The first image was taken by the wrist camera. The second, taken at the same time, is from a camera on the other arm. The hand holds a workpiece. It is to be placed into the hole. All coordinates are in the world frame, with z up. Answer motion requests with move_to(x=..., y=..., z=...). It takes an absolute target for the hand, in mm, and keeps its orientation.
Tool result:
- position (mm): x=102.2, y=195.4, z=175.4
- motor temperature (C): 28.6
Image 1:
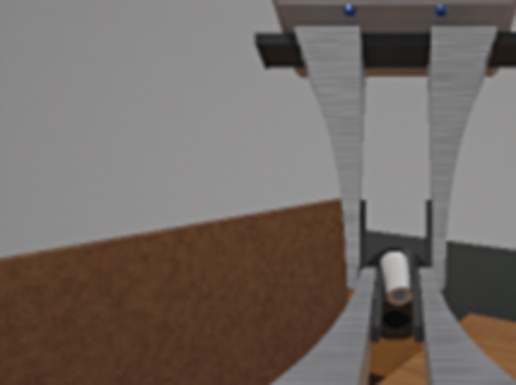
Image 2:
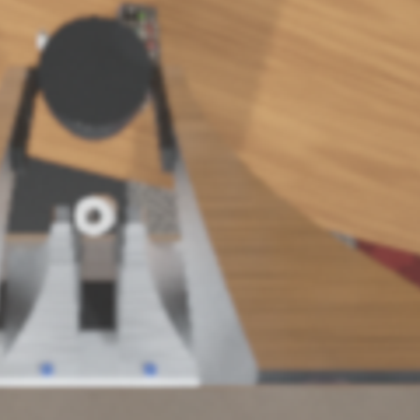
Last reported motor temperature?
28.6 C
